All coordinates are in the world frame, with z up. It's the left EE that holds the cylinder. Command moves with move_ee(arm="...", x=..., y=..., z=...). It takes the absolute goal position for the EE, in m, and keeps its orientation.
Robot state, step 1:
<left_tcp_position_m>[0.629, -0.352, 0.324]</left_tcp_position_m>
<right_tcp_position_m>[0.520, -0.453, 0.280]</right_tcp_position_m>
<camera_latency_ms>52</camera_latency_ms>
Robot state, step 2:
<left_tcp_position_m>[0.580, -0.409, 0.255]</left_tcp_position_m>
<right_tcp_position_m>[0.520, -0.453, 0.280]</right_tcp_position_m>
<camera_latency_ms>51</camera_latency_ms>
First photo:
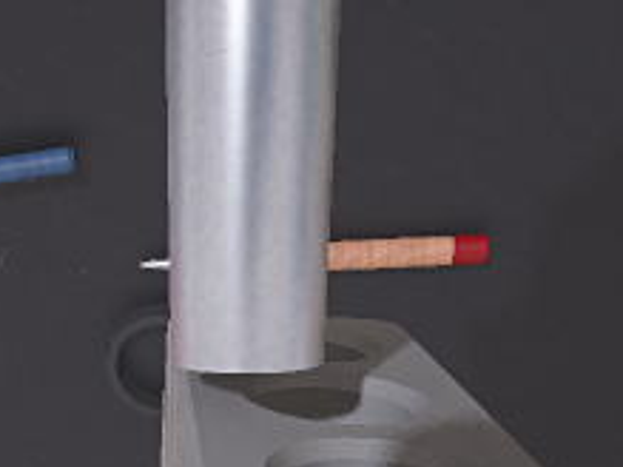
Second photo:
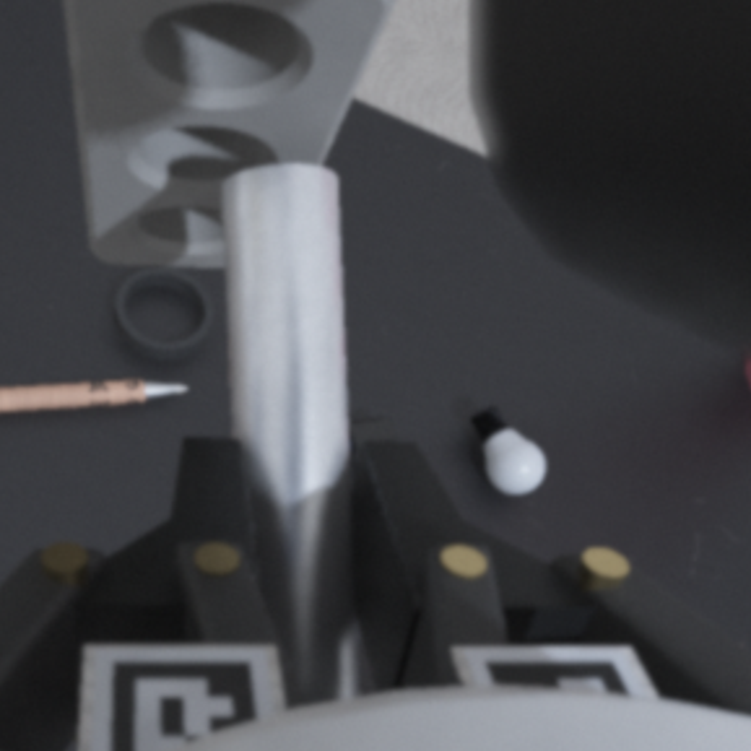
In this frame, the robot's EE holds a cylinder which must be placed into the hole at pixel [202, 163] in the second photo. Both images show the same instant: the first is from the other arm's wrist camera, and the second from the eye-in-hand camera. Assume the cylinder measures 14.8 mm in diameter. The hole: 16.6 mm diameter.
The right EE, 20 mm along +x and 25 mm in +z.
move_ee(arm="right", x=0.540, y=-0.453, z=0.305)
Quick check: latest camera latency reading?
51 ms
